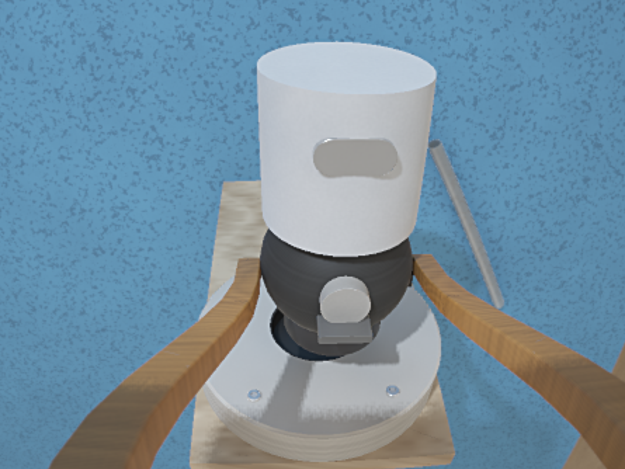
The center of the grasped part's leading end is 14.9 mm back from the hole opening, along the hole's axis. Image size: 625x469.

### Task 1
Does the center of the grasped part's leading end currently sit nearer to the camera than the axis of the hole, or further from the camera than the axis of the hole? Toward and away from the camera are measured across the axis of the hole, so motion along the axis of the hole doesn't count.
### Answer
nearer

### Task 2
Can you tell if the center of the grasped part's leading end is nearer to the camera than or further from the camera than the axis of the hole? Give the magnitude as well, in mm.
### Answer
13 mm nearer

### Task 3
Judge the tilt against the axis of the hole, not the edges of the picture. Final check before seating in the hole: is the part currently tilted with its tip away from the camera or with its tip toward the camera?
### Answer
It is tilted with its tip 2° toward the camera.

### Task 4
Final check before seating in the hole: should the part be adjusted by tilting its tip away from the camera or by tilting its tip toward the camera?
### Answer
It should be adjusted by tilting its tip 2° away from the camera.
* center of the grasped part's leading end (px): (331, 321)
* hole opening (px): (317, 324)
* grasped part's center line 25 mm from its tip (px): (336, 256)
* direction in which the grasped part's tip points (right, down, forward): [0.02, 0.76, 0.65]
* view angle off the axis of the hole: 43 degrees
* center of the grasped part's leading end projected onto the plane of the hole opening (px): (329, 353)
